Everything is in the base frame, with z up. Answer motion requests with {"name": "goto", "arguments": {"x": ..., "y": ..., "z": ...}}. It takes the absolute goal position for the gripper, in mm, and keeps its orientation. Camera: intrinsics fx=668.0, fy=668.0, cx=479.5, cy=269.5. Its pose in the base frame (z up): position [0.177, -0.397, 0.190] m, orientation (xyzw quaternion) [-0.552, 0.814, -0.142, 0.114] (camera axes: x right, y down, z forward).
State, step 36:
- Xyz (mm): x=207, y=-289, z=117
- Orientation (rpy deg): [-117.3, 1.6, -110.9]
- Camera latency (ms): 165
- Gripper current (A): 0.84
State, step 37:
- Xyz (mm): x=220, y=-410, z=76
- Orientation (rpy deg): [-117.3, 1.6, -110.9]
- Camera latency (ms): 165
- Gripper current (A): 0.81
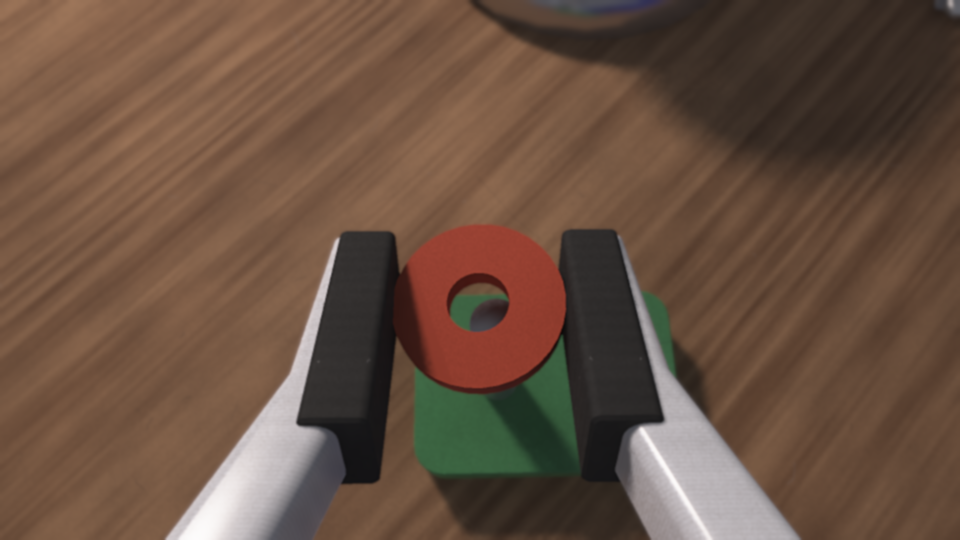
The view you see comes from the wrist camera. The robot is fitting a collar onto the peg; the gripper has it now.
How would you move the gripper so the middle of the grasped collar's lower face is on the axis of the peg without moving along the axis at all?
{"name": "goto", "arguments": {"x": 219, "y": -413, "z": 76}}
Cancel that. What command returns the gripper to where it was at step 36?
{"name": "goto", "arguments": {"x": 207, "y": -289, "z": 117}}
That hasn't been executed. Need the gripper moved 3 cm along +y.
{"name": "goto", "arguments": {"x": 220, "y": -380, "z": 76}}
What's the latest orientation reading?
[-117.3, 1.6, -110.9]
